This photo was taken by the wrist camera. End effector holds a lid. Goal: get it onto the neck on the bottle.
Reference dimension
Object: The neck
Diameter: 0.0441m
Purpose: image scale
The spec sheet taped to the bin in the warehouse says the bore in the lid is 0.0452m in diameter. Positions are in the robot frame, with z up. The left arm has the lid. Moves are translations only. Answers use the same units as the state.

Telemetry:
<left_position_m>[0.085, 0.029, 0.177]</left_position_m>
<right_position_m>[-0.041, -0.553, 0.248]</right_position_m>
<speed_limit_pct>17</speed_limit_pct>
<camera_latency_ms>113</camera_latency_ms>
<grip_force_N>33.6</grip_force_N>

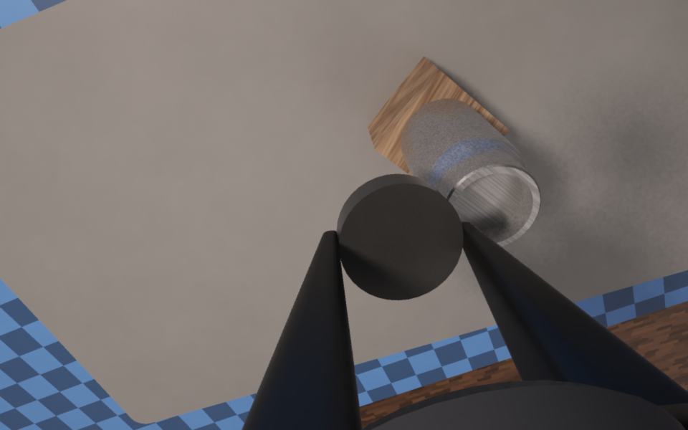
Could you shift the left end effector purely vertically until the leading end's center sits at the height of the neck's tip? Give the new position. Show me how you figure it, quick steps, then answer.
Now at [0.085, 0.029, 0.177]
Move by [0.000, 0.000, -0.013]
x: 0.085 + 0.000 = 0.085
y: 0.029 + 0.000 = 0.029
z: 0.177 - 0.013 = 0.164
Answer: [0.085, 0.029, 0.164]

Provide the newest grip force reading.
33.6 N
